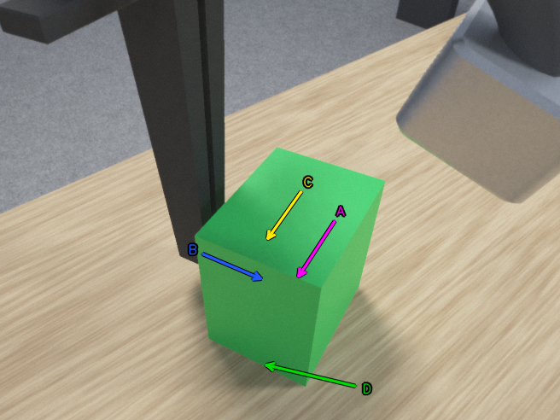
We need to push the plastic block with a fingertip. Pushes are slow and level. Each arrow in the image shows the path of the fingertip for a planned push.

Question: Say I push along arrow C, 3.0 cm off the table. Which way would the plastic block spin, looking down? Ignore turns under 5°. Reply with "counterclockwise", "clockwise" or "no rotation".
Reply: counterclockwise
